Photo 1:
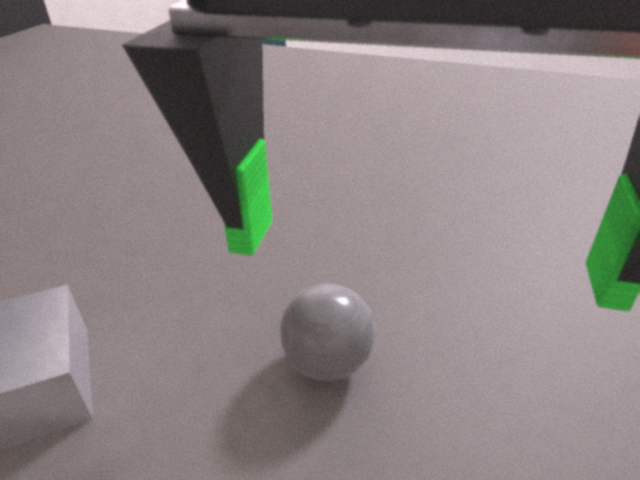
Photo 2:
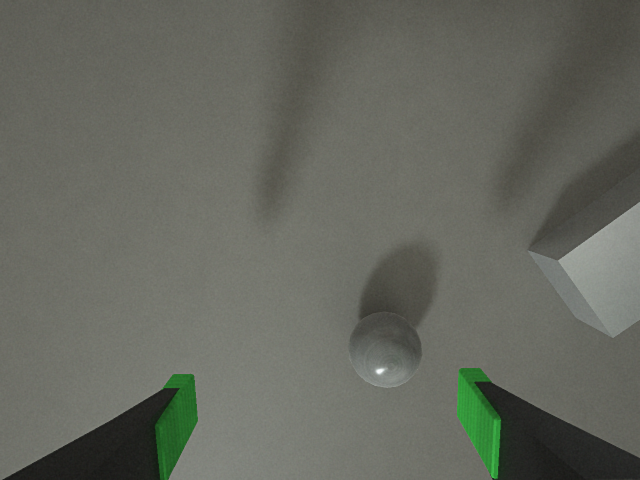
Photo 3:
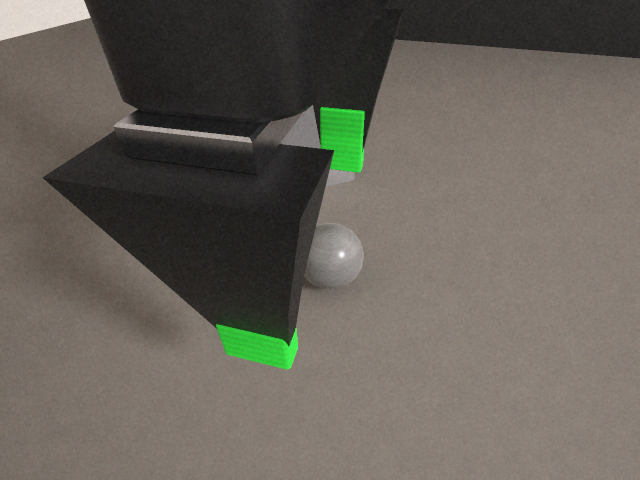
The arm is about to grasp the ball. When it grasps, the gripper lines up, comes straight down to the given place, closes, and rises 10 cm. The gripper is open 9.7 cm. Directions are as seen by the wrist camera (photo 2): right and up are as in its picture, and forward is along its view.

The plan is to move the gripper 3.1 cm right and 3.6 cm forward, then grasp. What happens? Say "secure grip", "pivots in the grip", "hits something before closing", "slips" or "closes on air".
secure grip

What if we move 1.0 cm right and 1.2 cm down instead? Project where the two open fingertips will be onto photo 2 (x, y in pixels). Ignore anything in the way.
(223, 429) and (484, 424)

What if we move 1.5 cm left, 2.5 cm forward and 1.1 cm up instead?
(181, 349) and (402, 345)

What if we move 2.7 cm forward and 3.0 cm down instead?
(216, 438) and (434, 434)

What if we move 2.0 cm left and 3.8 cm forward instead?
(180, 365) and (386, 360)

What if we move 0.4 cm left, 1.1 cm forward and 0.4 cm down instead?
(195, 396) and (438, 391)
